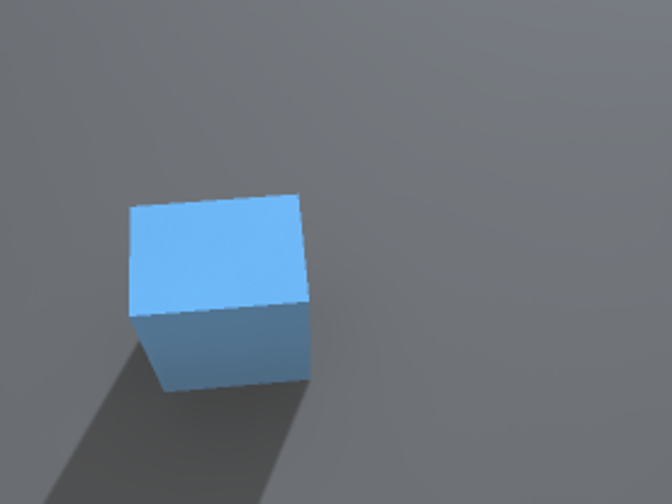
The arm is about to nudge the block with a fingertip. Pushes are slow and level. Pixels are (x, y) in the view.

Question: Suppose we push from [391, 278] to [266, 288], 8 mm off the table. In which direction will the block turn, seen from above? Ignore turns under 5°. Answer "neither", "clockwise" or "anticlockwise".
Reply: anticlockwise
